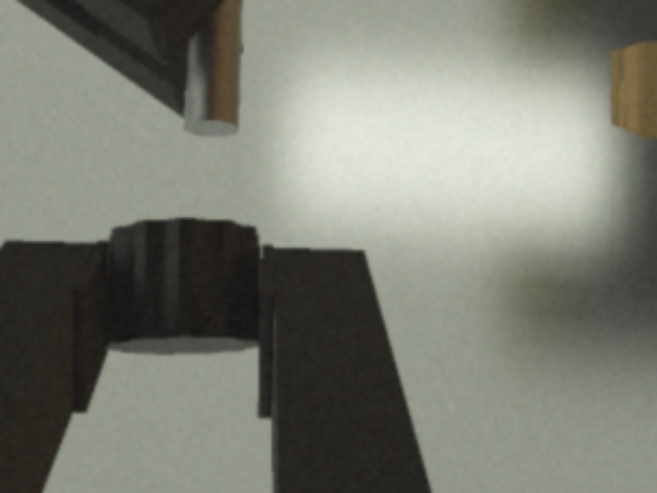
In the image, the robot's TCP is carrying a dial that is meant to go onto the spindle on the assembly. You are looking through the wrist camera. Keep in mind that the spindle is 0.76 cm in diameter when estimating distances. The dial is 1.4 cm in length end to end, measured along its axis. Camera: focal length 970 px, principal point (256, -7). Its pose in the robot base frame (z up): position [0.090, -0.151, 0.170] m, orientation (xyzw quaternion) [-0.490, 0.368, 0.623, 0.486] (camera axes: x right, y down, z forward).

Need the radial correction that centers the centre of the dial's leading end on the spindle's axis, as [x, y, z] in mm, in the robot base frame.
[1.4, -1.2, -3.5]
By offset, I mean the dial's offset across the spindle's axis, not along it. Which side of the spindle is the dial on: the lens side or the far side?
the far side
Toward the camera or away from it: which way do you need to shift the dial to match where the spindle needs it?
Toward
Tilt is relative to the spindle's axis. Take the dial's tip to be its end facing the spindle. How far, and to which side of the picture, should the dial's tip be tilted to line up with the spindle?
3° to the right
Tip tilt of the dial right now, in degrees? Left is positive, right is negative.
+3°
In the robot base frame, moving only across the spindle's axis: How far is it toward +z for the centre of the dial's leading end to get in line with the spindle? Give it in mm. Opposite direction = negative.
-3.5
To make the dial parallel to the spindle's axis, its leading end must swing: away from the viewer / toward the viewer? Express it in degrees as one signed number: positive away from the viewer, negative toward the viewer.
-1
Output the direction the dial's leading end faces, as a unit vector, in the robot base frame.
[0.76, 0.63, 0.15]
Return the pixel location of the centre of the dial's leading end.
(184, 234)
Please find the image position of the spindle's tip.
(211, 129)
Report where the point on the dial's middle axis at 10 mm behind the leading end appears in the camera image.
(183, 312)
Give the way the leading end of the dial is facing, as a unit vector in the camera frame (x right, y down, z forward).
[-0.02, -0.90, 0.44]
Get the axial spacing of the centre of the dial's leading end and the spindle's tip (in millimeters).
13.9
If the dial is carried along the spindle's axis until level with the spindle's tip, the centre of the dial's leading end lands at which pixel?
(190, 134)
